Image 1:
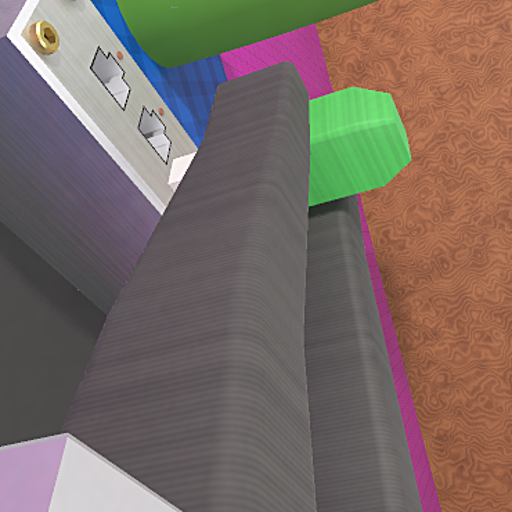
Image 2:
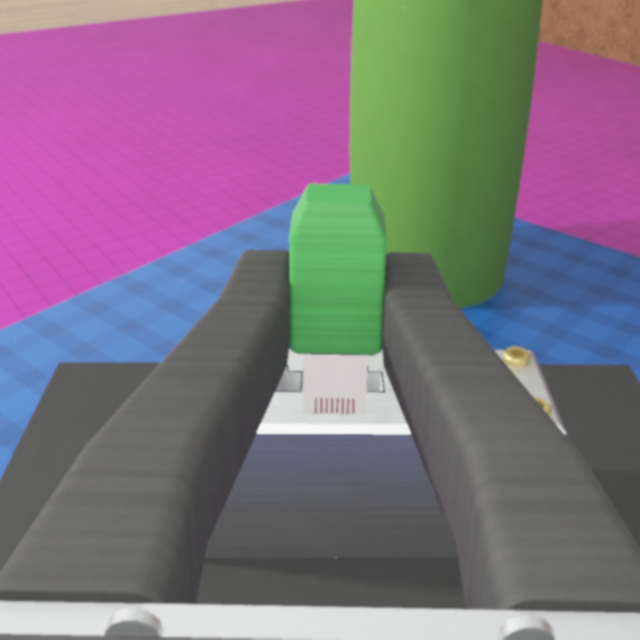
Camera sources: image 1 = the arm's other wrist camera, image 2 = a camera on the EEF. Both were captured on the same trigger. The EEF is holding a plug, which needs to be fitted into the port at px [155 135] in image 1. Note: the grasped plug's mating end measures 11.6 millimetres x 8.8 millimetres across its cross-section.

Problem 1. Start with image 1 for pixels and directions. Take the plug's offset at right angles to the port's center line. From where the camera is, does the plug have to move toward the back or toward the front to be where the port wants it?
back

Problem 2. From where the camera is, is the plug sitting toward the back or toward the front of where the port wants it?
front

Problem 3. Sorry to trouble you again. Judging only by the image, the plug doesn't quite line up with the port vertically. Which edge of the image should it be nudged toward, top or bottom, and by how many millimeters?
Top, 13.3 mm

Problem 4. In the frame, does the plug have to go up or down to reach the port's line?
It has to go up in the frame.
